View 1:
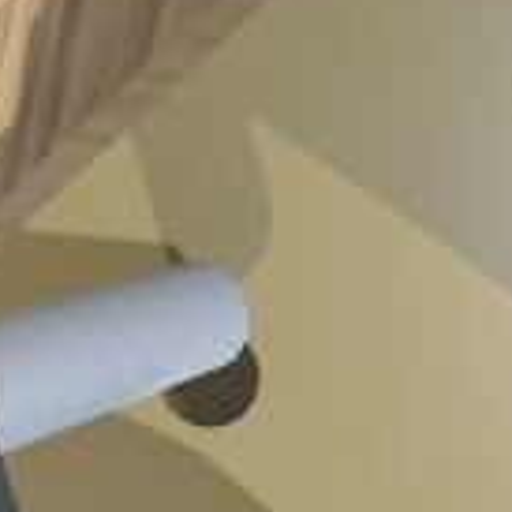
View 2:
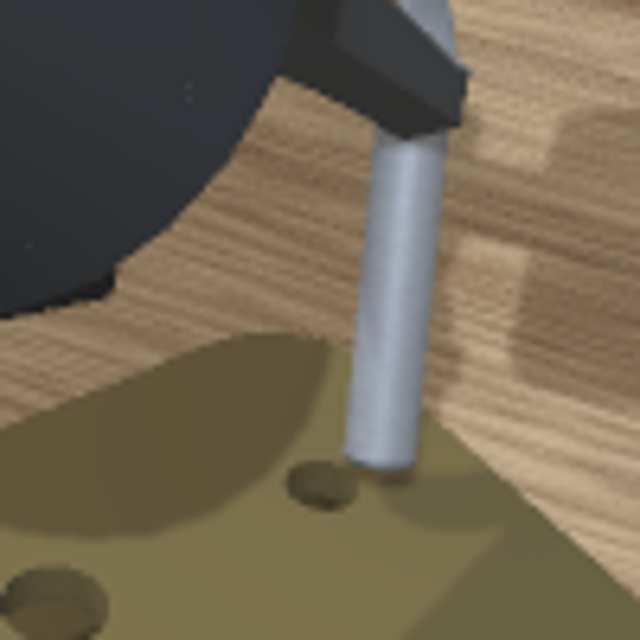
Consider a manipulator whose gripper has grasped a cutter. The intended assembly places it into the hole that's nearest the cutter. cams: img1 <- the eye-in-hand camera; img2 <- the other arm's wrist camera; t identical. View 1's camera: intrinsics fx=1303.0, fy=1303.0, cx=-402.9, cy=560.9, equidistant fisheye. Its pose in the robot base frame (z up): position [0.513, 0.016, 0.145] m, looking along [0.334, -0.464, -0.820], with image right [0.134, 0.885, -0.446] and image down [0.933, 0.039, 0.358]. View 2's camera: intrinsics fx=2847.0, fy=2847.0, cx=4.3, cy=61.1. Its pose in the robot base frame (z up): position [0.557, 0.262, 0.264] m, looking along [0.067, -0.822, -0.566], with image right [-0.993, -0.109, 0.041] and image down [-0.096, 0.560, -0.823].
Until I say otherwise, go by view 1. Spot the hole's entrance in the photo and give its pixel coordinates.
[208, 376]
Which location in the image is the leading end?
[207, 313]
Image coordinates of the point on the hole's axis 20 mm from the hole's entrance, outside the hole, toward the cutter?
[203, 444]
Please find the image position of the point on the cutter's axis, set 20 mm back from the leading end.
[59, 363]
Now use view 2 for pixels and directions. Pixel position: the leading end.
[379, 463]
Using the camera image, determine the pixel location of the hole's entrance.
[322, 485]
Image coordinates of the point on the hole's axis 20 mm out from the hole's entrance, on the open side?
[341, 353]
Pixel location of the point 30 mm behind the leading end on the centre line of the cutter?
[404, 205]
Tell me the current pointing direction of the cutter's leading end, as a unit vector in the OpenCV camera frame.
[-0.08, 0.99, 0.10]
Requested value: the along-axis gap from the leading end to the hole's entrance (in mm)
4.4 mm
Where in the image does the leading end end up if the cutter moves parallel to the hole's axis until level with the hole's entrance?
[374, 491]
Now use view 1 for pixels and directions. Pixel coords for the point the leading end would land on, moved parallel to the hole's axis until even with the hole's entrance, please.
[208, 303]
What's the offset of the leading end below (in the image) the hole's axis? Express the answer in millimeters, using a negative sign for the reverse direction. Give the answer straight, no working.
-6.0
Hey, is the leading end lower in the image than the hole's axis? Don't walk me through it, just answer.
No
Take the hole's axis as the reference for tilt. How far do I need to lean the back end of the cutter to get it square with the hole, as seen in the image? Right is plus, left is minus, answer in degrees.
28°
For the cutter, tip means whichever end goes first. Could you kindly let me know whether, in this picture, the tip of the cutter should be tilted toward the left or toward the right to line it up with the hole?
The tip should be tilted toward the left.
